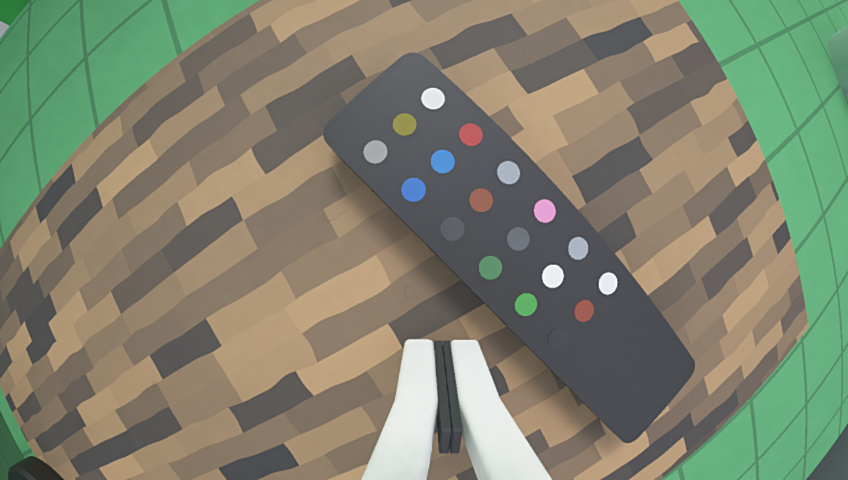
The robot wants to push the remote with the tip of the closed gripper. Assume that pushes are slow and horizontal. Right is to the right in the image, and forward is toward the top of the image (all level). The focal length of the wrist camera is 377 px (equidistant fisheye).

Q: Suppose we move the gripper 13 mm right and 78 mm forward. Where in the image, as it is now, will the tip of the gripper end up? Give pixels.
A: [481, 113]

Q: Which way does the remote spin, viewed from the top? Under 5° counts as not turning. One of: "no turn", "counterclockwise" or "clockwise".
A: clockwise

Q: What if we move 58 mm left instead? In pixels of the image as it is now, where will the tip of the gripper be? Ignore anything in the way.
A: [269, 347]

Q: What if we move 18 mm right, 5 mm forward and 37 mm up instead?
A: [527, 375]

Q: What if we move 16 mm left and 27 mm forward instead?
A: [391, 269]

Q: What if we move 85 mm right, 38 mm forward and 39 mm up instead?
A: [741, 233]

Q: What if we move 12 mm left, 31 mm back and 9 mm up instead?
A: [406, 448]

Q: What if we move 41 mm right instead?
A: [559, 346]
